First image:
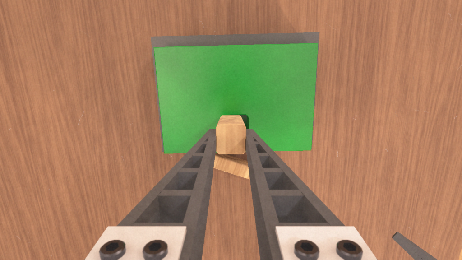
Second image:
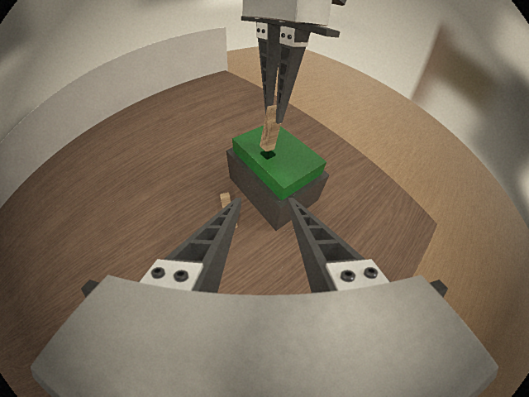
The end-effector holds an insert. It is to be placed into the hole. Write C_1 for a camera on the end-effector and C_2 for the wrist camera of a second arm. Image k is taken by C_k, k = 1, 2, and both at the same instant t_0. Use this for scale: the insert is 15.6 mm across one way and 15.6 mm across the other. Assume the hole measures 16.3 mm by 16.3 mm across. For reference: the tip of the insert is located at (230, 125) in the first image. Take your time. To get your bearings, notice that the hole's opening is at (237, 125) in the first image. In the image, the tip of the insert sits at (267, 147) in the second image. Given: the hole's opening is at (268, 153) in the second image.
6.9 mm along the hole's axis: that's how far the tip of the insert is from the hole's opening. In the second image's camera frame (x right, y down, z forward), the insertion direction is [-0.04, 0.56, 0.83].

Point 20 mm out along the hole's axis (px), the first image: (238, 133)
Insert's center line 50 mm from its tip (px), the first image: (231, 137)
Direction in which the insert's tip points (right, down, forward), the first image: [0.00, -0.14, 0.99]
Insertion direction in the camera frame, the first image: [0.00, -0.29, 0.96]
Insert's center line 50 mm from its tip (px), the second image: (274, 114)
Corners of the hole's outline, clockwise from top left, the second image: (259, 152), (269, 148), (276, 154), (267, 159)
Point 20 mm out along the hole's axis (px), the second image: (268, 142)
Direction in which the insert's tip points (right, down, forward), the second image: [-0.17, 0.63, 0.76]
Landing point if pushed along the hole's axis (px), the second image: (266, 151)
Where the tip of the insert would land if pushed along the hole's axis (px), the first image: (230, 123)
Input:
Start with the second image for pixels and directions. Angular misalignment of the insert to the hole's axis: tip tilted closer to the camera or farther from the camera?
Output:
Closer
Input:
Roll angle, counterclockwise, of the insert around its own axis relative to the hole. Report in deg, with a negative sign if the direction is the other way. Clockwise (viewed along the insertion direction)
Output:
-1.4
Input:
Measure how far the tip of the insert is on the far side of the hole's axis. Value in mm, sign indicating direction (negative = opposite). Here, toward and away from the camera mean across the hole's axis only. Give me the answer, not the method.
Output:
5
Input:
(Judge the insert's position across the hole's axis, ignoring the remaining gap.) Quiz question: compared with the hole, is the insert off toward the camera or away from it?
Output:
Away from it
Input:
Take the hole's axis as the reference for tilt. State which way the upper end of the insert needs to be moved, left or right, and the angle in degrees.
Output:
Left, 6.8 degrees
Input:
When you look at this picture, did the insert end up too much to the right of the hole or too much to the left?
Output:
left
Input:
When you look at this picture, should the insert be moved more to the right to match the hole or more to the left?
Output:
right
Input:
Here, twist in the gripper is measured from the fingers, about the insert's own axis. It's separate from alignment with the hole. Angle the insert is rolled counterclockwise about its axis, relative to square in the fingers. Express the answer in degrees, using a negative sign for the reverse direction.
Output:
0.0
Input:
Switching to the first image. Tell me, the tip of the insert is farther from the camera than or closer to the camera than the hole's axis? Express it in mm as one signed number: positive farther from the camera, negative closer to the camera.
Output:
-2
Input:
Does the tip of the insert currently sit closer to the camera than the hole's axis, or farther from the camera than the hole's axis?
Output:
Closer
